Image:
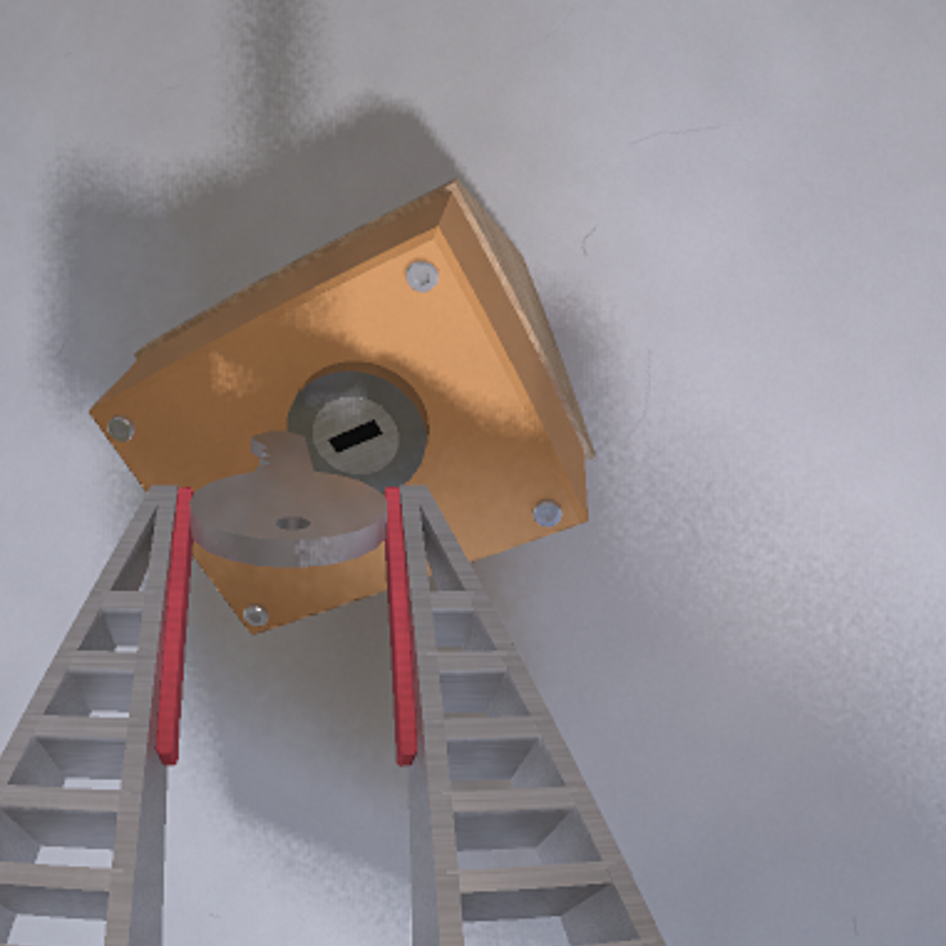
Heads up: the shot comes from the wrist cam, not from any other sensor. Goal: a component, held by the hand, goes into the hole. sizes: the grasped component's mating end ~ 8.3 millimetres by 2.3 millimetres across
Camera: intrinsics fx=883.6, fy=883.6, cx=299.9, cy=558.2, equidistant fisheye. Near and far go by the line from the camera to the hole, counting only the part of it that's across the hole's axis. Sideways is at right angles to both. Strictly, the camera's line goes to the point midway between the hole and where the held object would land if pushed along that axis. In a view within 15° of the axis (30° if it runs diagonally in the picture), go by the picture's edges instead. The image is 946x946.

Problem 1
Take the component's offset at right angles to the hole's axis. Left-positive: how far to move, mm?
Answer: -11.2 mm
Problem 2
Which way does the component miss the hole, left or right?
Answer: left
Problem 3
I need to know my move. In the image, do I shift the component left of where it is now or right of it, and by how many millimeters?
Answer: Right of it, 11.2 mm
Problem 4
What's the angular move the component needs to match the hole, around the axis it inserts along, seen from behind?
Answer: 31.7 degrees counterclockwise
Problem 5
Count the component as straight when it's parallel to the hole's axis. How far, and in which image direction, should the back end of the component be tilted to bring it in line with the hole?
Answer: 11.4° to the left
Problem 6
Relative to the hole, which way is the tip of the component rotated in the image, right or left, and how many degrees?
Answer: Left, 11.4 degrees
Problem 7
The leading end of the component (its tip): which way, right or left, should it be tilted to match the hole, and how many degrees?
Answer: Right, 11.4°
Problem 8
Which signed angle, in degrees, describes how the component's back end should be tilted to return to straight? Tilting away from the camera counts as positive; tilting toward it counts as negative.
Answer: +18.3°
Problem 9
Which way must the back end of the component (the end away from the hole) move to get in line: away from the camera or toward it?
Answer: Away from the camera
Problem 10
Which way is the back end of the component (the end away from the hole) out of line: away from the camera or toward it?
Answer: Toward it
